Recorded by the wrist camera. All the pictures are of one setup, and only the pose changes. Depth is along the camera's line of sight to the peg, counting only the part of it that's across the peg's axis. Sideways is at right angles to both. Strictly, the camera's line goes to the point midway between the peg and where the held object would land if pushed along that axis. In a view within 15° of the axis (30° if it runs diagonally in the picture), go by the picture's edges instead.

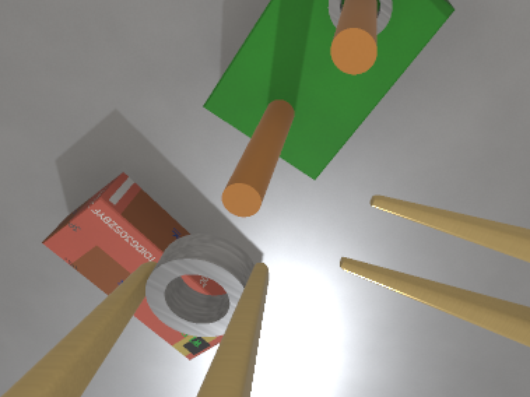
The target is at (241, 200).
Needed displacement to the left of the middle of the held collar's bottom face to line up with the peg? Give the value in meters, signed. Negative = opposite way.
0.0000
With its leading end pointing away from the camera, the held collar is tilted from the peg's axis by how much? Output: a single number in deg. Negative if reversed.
0
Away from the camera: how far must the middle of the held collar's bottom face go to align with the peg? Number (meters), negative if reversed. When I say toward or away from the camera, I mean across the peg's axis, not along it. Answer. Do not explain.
0.0000
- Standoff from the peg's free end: 0.0299 m

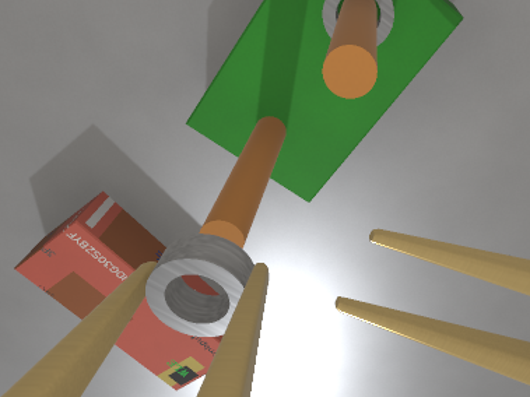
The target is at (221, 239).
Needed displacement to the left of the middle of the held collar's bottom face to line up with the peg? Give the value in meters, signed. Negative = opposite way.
0.0005
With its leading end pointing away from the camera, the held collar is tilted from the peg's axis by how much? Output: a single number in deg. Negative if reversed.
0
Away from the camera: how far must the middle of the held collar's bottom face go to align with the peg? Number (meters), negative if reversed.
-0.0009
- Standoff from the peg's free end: 0.0106 m

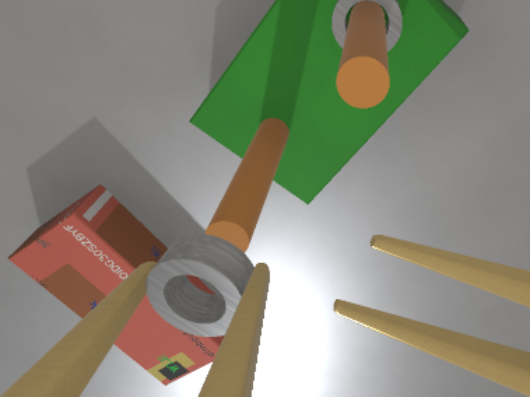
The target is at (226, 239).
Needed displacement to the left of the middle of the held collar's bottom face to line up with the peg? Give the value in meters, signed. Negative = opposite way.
-0.0001
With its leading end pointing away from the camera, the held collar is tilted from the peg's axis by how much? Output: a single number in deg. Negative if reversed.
-4
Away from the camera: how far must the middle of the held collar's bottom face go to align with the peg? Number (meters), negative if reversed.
0.0000
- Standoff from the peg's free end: 0.0120 m

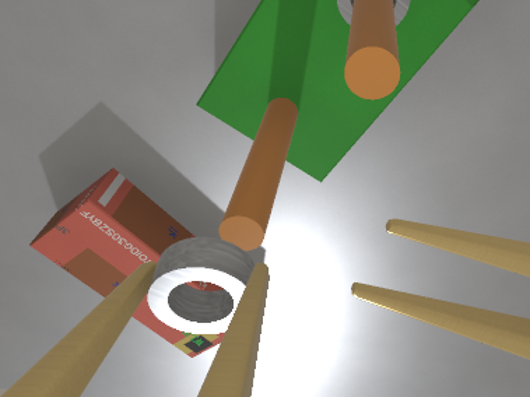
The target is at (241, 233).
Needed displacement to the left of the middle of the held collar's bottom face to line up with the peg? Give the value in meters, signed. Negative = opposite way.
-0.0041
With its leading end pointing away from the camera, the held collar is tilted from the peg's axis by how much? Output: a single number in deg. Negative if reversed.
-1
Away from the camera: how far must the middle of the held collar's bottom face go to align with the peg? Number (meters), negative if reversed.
-0.0021
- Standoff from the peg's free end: 0.0121 m

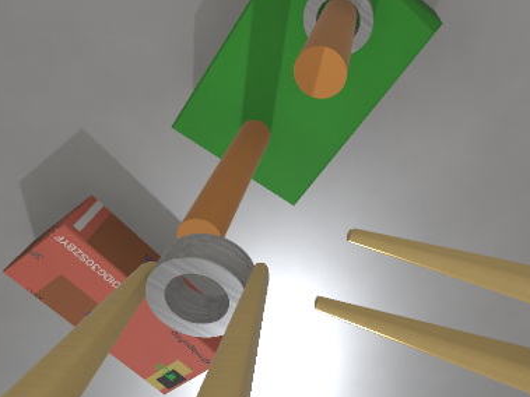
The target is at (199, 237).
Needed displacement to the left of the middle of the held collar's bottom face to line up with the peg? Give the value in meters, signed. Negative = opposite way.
0.0055
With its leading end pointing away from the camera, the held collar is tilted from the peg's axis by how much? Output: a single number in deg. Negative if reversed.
0
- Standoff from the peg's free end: 0.0125 m

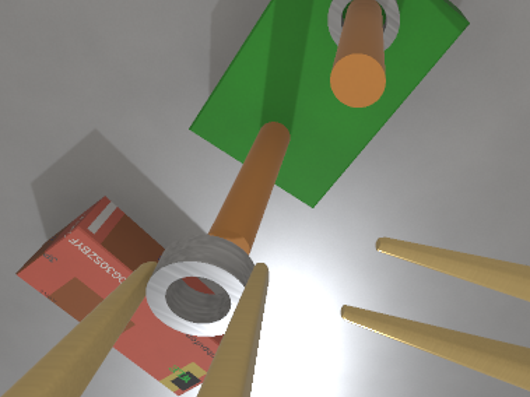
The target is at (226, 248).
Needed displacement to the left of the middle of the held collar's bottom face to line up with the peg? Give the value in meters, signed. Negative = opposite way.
-0.0015
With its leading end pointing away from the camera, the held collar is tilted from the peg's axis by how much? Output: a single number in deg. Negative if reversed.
-1
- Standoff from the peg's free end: 0.0084 m

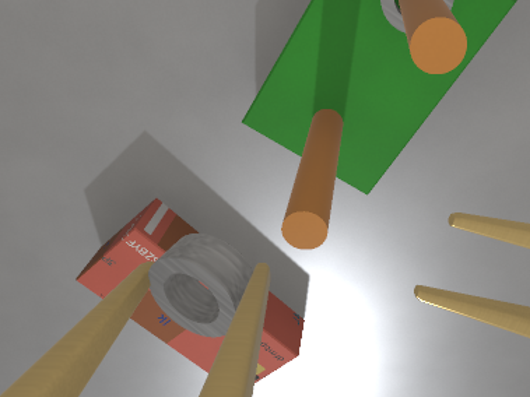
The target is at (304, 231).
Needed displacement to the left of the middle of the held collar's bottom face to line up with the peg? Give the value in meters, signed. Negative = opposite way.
-0.0156
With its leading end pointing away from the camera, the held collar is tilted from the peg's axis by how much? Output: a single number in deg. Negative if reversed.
-8
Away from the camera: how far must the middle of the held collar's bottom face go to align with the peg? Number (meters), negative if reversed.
-0.0100
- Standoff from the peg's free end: 0.0100 m

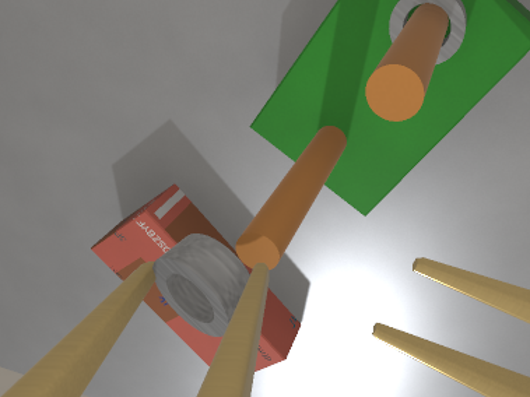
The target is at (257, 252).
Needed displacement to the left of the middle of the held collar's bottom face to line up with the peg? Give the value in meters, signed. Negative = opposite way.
-0.0043
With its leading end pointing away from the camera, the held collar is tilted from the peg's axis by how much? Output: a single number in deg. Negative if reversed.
-16
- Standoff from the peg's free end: 0.0084 m
